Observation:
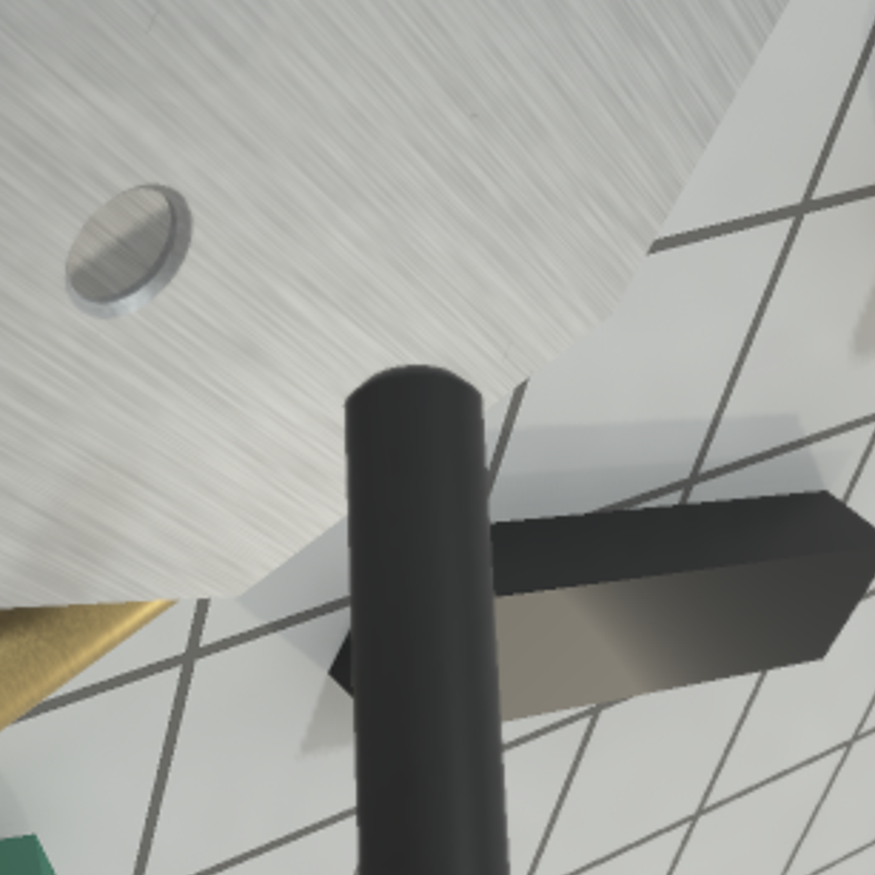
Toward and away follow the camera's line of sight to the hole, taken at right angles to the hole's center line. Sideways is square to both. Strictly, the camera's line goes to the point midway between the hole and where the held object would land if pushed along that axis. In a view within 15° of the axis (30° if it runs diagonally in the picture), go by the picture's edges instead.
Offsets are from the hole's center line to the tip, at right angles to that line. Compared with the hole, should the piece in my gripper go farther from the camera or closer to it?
It should go closer to the camera.
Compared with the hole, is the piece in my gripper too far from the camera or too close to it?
It's too far from the camera.
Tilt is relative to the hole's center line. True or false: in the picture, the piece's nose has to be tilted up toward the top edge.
False
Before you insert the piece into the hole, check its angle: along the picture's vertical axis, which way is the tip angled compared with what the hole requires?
Up
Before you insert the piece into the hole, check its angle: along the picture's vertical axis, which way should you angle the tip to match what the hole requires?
Down
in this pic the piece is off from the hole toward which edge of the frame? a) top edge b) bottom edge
a
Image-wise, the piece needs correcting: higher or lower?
Lower
